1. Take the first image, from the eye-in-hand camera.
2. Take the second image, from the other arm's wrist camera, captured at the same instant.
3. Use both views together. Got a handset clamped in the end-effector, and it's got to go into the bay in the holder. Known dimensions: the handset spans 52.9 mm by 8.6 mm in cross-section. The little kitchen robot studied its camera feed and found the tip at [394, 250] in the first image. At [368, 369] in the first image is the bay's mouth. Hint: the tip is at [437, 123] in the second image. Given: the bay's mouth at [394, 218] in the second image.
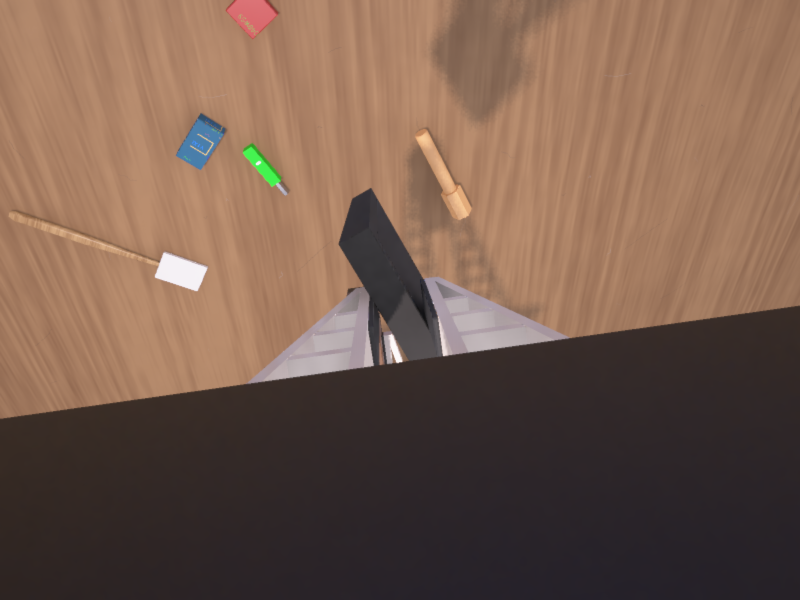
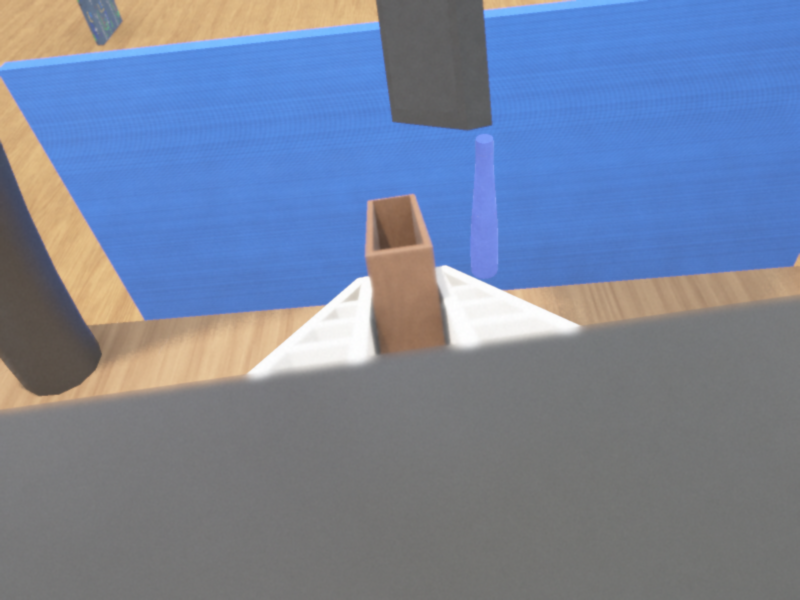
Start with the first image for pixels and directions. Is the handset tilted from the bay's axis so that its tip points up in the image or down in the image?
up

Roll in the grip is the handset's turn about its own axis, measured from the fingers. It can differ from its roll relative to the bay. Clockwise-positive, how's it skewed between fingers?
-22°

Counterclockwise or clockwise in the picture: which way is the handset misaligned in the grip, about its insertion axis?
counterclockwise

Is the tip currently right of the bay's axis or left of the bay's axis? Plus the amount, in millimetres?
12 mm right

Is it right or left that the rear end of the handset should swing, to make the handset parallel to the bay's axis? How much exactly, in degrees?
0 degrees

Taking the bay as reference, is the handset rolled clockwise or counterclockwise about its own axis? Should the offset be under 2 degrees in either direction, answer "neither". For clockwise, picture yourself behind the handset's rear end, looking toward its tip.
counterclockwise

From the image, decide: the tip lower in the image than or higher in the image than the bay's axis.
higher
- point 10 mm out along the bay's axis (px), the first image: [368, 377]
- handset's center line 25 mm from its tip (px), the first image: [397, 263]
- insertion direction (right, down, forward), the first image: [-0.03, -0.24, 0.97]
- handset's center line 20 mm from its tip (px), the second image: [430, 59]
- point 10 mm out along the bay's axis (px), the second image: [388, 179]
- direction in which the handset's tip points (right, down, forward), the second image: [0.13, 0.91, 0.38]
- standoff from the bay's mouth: 17 mm
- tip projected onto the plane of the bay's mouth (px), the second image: [442, 174]
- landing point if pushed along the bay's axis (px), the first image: [393, 244]

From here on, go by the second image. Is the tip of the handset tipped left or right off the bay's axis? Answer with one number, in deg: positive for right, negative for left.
0

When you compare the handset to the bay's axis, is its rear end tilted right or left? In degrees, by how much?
0 degrees

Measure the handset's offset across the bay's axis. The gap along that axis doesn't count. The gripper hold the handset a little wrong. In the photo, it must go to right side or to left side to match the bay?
Left side

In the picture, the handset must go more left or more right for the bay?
More left

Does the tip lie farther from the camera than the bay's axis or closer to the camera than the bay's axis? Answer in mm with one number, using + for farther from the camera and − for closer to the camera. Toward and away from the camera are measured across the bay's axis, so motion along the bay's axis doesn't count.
56

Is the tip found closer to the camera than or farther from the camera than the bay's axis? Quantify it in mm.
56 mm farther
